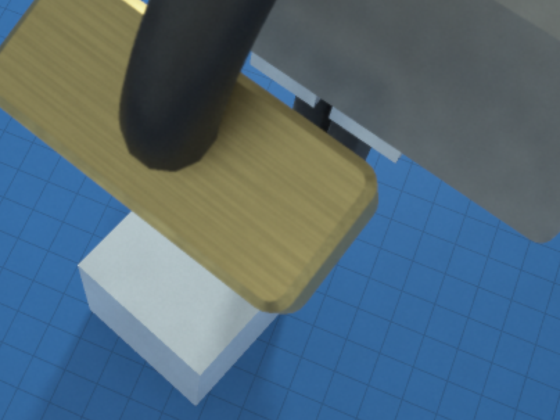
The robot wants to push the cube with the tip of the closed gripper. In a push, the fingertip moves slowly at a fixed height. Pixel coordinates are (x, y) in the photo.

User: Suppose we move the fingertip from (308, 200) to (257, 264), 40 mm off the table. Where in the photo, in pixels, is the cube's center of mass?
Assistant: (191, 284)

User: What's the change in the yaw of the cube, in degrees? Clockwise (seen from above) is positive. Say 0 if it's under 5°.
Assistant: 16
